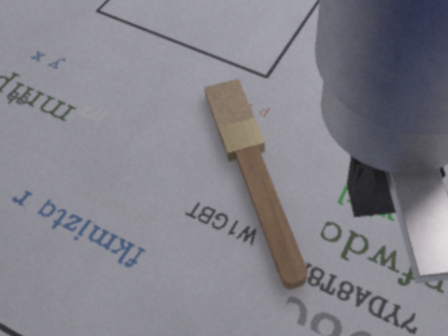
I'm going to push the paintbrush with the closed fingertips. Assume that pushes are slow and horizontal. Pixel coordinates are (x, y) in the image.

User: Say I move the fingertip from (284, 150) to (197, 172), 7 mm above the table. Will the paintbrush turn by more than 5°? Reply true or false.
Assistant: true
